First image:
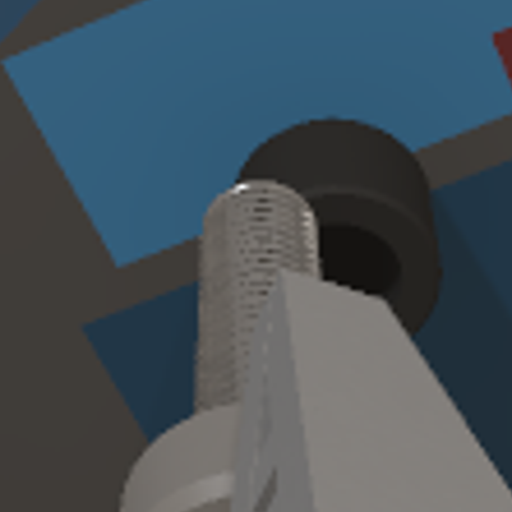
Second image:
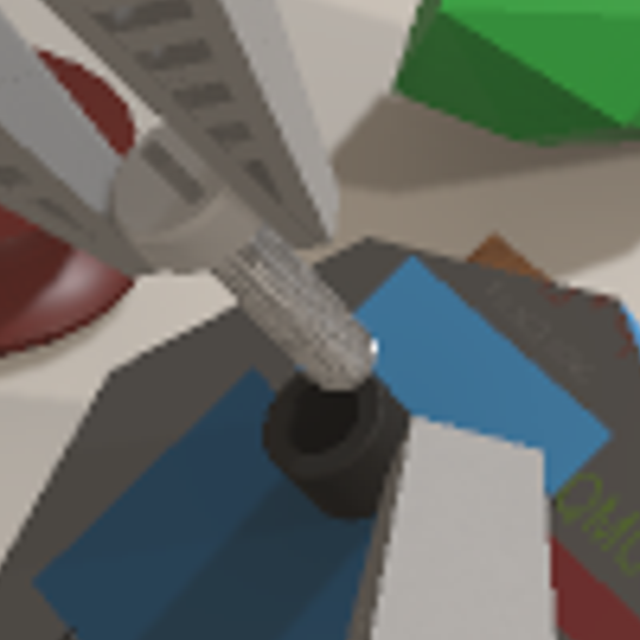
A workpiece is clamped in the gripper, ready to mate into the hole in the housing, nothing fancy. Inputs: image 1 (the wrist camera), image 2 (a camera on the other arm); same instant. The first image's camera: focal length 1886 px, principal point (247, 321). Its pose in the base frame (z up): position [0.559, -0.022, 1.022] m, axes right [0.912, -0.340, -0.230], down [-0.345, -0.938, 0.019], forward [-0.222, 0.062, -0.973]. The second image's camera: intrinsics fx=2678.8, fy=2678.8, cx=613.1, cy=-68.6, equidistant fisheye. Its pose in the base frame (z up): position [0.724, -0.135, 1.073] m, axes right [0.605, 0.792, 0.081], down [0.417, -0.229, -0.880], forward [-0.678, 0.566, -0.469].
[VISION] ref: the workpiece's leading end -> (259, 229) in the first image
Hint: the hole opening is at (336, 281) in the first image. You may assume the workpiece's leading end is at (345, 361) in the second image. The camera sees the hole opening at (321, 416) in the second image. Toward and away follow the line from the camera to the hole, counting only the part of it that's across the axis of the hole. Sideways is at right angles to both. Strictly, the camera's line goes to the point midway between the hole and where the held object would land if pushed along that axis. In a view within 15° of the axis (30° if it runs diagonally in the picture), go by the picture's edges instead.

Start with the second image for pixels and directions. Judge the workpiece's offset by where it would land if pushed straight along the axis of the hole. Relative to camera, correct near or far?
Near
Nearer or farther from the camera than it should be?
farther
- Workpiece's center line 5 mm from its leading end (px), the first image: (260, 268)
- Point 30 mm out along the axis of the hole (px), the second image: (181, 272)
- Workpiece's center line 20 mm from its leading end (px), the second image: (256, 265)
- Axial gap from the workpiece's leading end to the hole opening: 0.2 mm
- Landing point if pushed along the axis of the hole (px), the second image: (345, 361)
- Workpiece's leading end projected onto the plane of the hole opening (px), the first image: (259, 228)
